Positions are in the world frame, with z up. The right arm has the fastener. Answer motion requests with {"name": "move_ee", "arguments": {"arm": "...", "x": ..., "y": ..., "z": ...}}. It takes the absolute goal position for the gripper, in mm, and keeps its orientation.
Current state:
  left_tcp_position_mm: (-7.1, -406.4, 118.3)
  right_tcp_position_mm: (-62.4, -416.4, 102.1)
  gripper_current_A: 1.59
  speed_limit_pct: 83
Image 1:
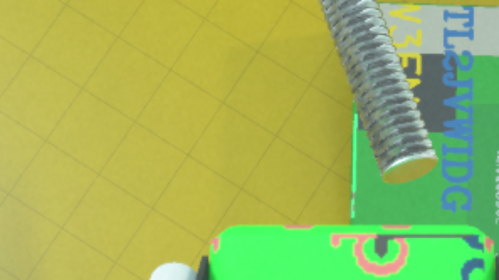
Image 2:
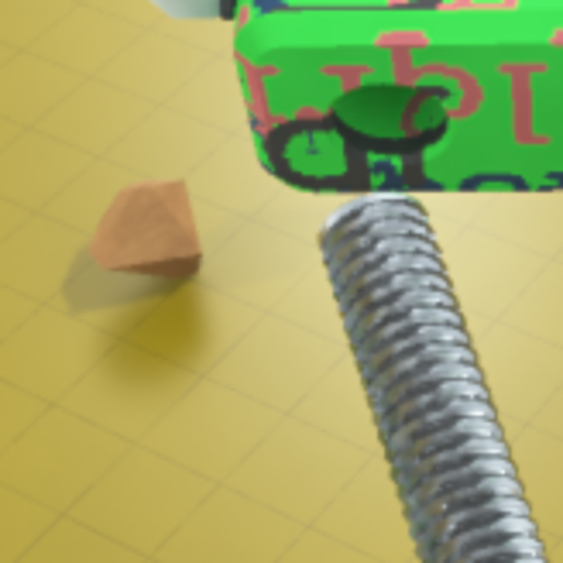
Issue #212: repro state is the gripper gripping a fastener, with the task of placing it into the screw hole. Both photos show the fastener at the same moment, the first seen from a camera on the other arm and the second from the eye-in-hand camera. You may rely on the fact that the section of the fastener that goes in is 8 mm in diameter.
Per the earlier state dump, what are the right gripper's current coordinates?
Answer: (-62.4, -416.4, 102.1)
